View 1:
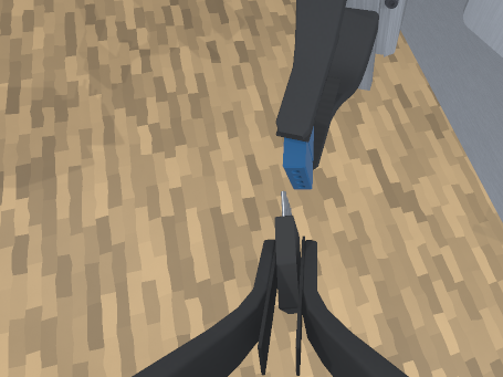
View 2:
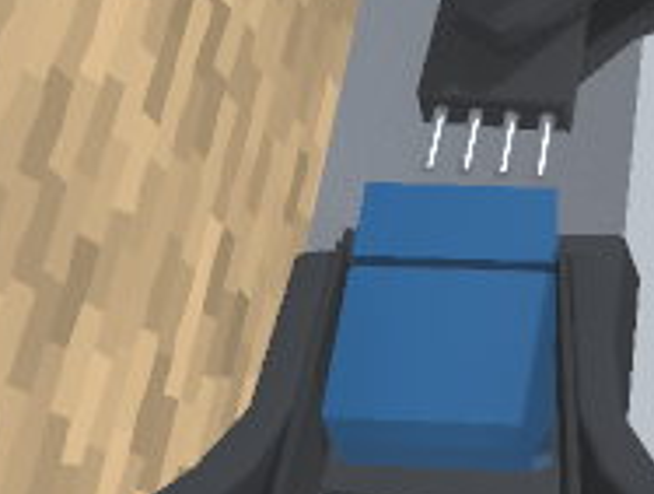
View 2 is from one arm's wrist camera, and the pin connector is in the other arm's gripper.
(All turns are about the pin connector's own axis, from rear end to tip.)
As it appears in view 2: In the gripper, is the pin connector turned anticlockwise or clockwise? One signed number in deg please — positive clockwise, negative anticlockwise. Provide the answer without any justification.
4
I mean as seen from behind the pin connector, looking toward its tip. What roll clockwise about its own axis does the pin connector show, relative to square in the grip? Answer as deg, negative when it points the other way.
-4
